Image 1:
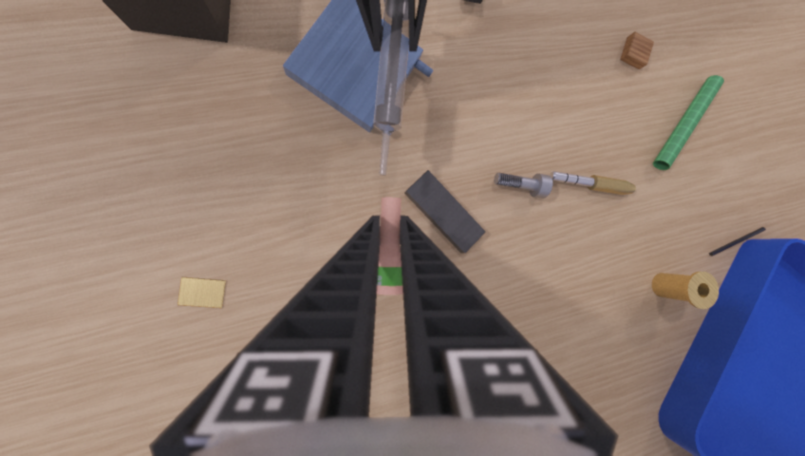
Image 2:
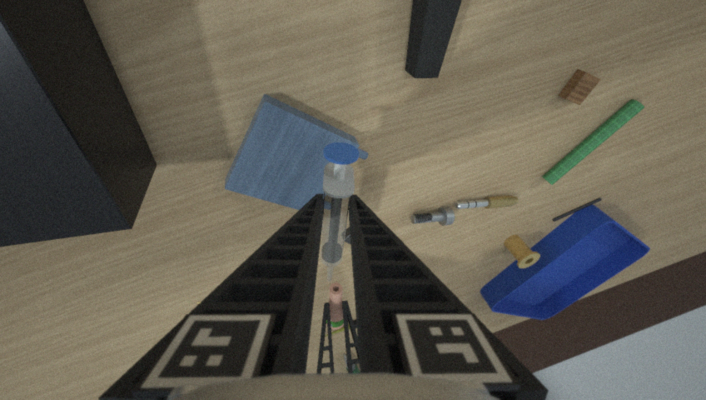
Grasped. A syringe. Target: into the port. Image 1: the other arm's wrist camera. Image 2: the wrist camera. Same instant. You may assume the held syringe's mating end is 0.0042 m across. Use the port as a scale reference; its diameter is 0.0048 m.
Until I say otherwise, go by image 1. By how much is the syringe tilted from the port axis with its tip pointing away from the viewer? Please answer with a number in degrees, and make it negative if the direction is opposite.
0
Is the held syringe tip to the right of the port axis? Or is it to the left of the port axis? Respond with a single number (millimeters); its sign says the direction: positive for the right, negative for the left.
-4.8
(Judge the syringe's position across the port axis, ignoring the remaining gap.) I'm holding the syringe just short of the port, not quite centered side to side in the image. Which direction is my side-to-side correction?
Rightward.
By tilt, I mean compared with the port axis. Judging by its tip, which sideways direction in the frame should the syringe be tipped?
Right
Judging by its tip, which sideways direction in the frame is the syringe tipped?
Left
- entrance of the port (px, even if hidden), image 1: (391, 198)
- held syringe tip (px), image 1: (382, 174)
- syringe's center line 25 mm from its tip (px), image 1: (387, 124)
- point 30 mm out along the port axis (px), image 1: (393, 137)
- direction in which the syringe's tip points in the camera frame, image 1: [-0.09, 1.00, -0.03]
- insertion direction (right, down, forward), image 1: [-0.04, 1.00, -0.04]
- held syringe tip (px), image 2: (329, 279)
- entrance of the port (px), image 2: (335, 288)
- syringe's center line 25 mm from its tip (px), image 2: (331, 256)
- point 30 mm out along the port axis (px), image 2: (336, 262)
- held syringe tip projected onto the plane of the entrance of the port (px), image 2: (329, 288)
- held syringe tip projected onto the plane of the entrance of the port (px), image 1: (381, 198)
